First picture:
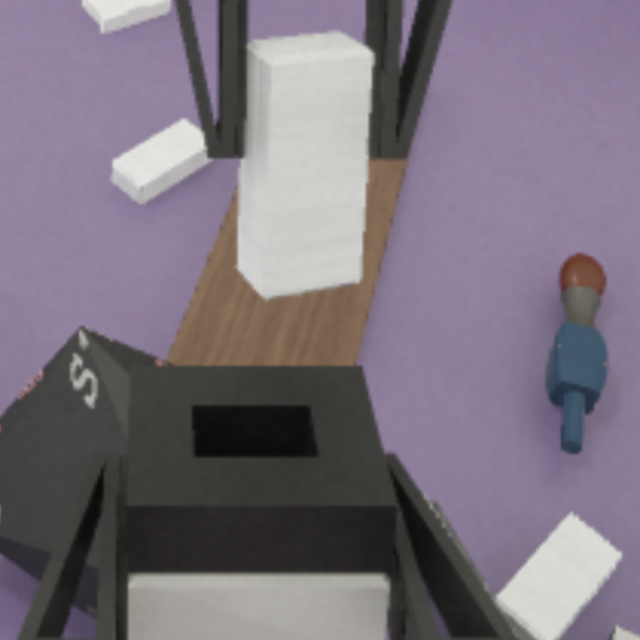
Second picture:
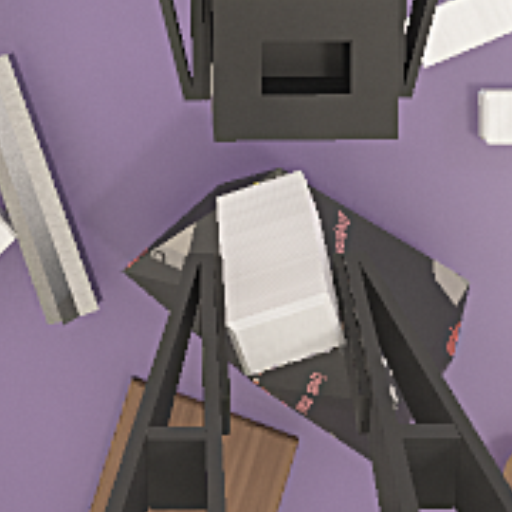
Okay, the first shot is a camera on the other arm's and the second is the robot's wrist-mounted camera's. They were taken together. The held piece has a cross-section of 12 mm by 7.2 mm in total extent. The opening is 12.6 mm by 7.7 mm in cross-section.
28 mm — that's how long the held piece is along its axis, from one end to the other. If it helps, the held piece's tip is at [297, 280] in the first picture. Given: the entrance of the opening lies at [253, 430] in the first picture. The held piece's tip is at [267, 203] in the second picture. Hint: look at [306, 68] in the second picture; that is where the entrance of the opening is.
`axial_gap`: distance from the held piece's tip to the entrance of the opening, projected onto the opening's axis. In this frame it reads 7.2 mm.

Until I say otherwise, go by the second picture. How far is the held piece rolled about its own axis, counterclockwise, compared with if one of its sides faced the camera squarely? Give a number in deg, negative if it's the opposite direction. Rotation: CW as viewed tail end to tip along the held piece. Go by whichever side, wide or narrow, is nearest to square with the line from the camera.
11

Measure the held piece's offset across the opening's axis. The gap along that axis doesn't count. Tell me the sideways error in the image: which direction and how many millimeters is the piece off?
Left, 10 mm

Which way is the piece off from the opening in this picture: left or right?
left

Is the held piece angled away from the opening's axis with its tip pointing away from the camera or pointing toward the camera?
Toward

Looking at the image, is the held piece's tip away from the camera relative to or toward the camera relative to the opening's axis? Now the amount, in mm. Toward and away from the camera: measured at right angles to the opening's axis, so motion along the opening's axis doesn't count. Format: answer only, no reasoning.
Away, 14 mm

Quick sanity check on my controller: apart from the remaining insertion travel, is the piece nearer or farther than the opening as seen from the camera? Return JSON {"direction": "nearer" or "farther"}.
{"direction": "farther"}

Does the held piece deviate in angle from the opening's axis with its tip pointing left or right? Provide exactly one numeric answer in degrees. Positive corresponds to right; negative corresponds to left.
2

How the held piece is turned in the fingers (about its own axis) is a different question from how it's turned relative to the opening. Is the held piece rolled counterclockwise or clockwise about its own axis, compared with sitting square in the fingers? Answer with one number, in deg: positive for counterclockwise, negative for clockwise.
19

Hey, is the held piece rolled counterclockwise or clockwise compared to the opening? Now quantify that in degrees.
Counterclockwise, 19 deg

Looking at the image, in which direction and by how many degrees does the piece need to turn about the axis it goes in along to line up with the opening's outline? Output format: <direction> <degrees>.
clockwise 19

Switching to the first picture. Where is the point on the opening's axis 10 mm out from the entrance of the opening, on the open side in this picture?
[256, 351]

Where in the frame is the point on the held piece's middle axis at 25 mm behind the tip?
[307, 72]

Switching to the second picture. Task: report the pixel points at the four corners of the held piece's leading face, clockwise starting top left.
[223, 197], [297, 173], [310, 209], [237, 232]

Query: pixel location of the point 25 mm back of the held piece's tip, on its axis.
[284, 319]

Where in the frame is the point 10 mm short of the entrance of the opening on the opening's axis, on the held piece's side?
[315, 92]

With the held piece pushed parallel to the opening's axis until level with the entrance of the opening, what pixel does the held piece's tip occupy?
[262, 181]

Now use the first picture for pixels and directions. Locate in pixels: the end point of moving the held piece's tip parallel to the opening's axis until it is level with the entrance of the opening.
[294, 332]
